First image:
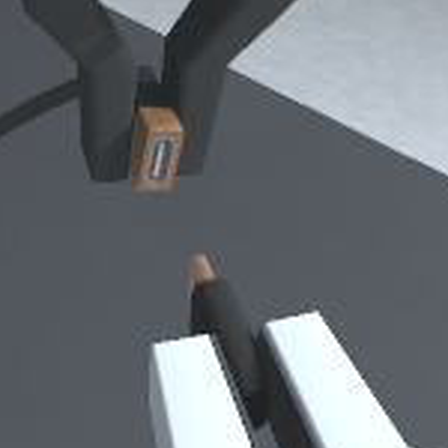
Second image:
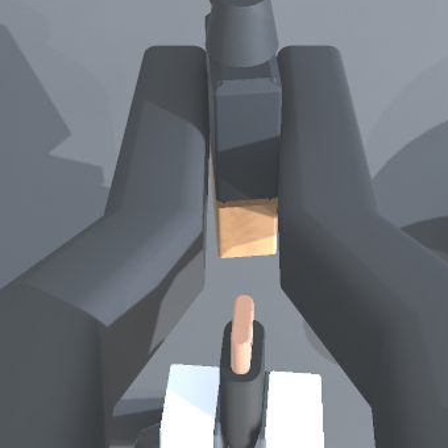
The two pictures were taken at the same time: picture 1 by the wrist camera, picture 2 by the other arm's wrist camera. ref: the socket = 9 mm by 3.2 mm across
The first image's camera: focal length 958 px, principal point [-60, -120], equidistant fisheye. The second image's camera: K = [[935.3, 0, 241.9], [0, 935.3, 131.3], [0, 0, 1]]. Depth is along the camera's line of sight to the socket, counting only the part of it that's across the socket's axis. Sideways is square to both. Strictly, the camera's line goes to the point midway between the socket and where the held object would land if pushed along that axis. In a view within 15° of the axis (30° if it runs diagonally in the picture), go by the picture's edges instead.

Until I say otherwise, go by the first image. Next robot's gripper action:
Twist the grasped plug 10 deg clockwise, as seen from its back end. Move the grasped plug 1.5 mm right and 3.2 mm toward the camera. Then slide it straight in.
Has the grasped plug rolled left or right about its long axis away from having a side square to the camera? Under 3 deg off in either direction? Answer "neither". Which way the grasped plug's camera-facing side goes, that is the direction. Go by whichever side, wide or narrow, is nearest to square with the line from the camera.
right
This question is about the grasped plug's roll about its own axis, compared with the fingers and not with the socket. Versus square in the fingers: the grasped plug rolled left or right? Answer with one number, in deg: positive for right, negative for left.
0
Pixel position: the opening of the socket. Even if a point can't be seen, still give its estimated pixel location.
[160, 162]
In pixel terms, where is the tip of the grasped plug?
[196, 275]
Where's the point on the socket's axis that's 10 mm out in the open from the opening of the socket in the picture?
[174, 196]
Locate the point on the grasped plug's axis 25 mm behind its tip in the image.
[245, 395]
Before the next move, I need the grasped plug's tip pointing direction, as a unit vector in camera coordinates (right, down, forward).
[-0.04, -0.28, 0.96]
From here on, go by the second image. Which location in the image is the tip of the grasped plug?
[242, 319]
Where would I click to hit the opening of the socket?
[242, 213]
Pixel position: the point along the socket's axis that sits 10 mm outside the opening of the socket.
[242, 269]
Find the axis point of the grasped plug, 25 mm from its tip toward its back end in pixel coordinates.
[242, 417]
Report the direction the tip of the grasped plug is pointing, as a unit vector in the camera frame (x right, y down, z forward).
[0.00, -0.73, -0.68]
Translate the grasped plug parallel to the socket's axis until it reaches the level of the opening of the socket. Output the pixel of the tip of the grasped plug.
[241, 189]
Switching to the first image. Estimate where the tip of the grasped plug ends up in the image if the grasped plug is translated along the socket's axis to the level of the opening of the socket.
[158, 179]
